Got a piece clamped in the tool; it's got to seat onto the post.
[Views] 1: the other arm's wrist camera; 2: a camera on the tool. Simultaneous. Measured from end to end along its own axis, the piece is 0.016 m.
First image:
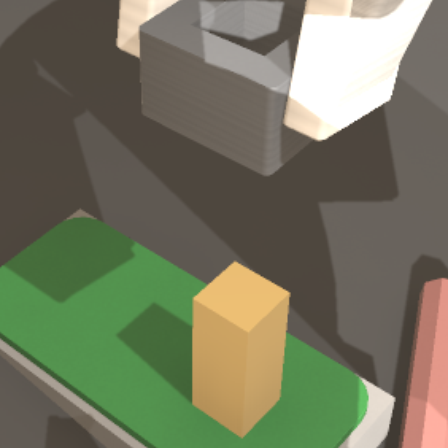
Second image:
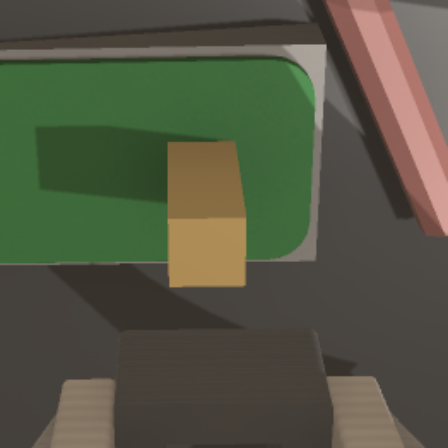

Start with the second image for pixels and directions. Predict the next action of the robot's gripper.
It's lined up and straight, so guide it straight on.
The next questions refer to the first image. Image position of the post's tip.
(241, 295)
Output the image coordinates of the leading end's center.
(250, 106)
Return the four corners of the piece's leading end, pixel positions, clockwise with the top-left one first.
(138, 114), (235, 45), (362, 99), (267, 179)
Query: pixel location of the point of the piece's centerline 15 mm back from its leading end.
(254, 24)
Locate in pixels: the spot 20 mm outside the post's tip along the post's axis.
(245, 215)
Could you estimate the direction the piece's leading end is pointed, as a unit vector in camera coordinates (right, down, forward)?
[0.07, 0.75, 0.65]
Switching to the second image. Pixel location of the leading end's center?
(217, 409)
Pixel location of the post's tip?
(207, 252)
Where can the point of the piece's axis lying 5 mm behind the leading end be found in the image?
(218, 433)
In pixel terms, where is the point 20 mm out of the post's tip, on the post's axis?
(211, 318)
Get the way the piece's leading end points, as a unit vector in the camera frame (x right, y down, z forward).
[0.01, -0.45, 0.89]
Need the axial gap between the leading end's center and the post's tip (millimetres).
43 mm
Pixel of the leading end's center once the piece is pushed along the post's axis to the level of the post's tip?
(205, 251)
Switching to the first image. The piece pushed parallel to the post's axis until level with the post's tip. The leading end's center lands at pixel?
(241, 294)
